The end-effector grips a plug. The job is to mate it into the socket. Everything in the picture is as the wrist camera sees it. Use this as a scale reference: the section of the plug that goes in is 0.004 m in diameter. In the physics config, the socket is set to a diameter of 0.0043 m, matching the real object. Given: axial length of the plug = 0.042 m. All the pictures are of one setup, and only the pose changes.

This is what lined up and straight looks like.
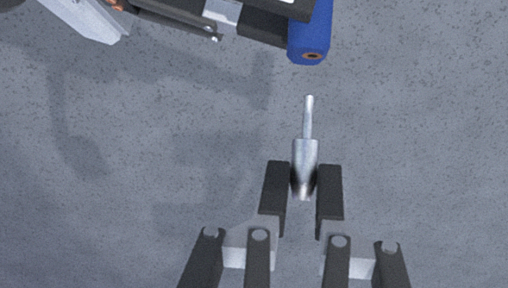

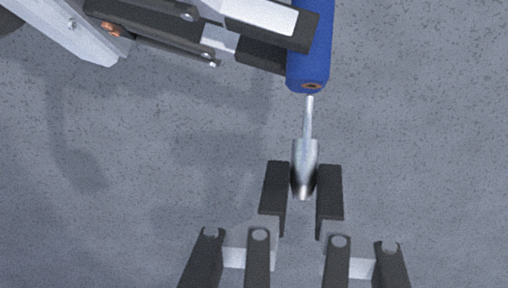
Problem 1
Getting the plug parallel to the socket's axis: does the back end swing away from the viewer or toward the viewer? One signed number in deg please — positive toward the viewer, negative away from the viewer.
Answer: -1
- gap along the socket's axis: 2.8 mm

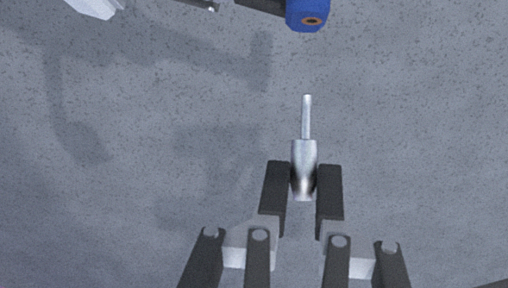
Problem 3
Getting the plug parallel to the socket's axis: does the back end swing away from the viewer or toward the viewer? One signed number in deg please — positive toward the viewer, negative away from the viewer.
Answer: 2
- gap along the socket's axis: 27.5 mm

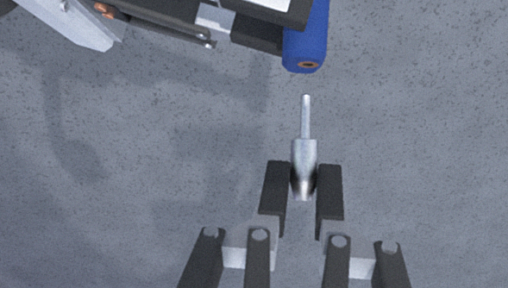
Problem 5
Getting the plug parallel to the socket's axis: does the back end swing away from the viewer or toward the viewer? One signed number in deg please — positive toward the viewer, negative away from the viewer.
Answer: 1
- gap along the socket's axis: 10.5 mm

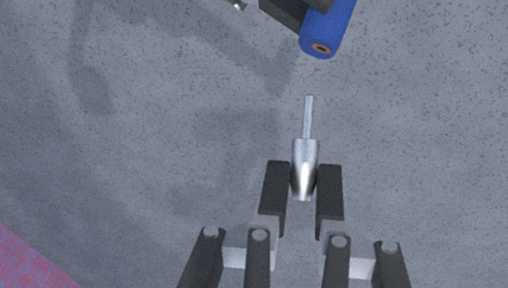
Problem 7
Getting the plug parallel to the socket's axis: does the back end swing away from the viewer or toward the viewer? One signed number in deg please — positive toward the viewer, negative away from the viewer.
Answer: -1
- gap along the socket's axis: 18.3 mm

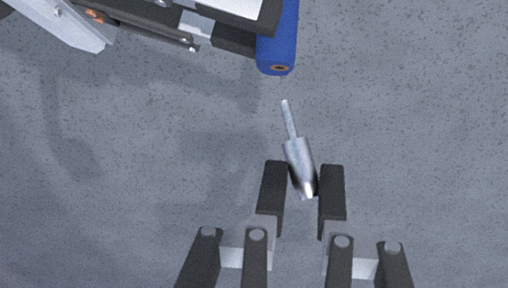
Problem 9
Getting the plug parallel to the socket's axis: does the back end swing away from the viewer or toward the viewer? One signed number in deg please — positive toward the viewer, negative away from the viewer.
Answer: -9
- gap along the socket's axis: 14.2 mm

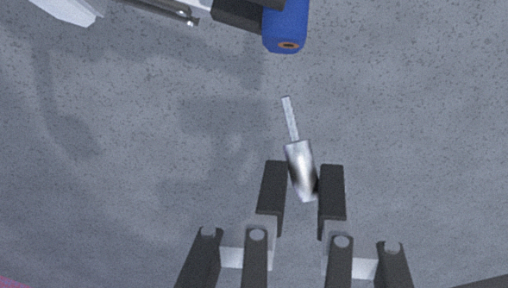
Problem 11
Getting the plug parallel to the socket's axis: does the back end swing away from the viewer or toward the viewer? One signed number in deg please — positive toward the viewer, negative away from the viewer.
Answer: 7
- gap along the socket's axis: 18.0 mm

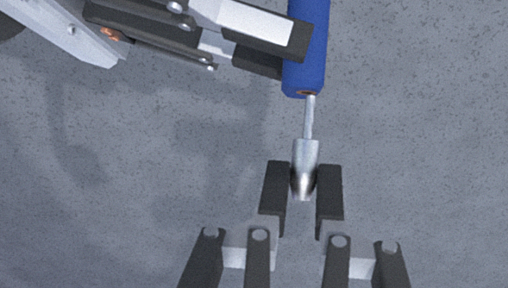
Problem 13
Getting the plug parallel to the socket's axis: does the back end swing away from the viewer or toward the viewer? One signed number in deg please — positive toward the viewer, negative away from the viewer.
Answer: 1
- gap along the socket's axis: 0.9 mm
